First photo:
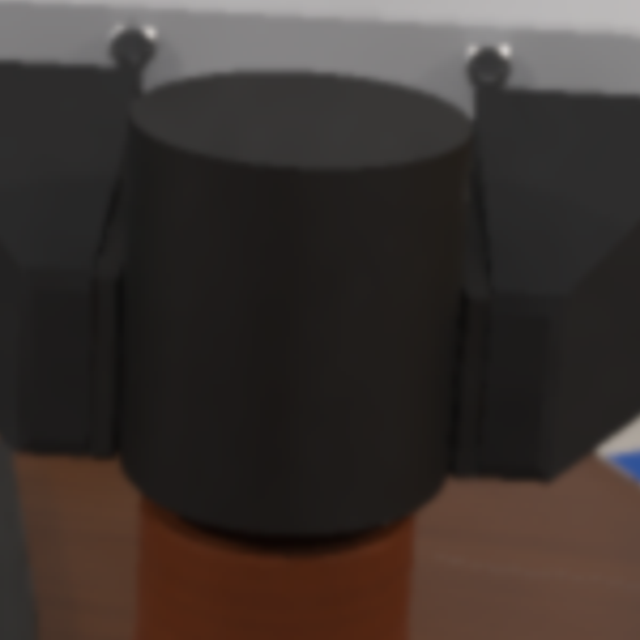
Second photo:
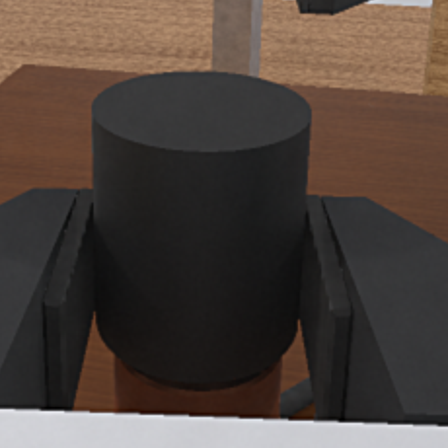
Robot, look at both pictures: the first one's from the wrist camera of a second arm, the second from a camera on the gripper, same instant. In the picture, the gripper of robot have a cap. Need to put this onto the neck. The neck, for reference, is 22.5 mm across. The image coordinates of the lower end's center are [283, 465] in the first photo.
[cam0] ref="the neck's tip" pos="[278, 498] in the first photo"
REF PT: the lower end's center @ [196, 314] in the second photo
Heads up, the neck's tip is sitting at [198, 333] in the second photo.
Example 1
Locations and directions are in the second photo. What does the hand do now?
It's lined up and straight, so push it straight on.
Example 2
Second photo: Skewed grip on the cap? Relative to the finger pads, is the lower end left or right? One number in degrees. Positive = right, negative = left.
0
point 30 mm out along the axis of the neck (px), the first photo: [296, 145]
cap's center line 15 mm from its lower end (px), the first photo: [292, 291]
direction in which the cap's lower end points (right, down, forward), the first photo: [-0.05, 0.95, 0.31]
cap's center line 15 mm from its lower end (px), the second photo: [198, 212]
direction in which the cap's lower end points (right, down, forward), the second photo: [-0.01, 0.96, 0.28]
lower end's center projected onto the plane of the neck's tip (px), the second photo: [196, 333]
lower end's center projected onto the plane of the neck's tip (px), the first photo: [282, 498]
